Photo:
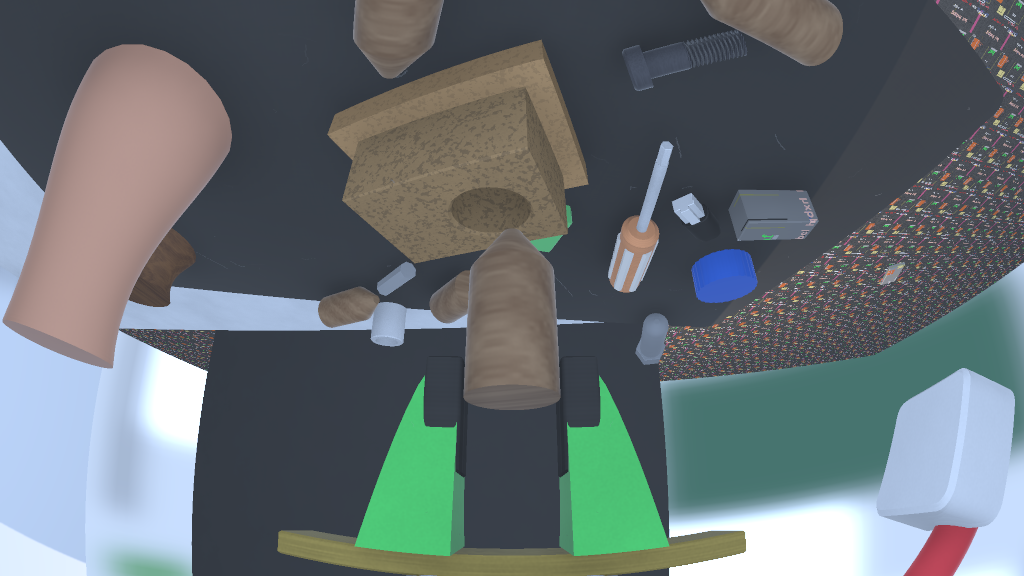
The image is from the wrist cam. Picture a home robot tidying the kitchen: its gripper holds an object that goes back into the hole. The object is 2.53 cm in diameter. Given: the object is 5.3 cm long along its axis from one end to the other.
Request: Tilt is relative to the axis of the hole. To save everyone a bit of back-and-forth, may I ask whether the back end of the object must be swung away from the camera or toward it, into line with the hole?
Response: Away
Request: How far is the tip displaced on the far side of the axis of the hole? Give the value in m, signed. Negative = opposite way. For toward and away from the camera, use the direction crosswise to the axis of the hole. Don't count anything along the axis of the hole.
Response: -0.0087
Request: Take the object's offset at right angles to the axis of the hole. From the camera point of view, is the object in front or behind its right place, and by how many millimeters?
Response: In front, 8.7 mm
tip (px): (511, 234)
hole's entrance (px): (490, 213)
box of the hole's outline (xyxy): [451, 189, 530, 235]
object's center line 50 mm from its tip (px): (511, 387)
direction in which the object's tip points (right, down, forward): [0.00, -0.86, 0.50]
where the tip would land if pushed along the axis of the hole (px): (511, 199)
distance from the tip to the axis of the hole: 0.0113 m
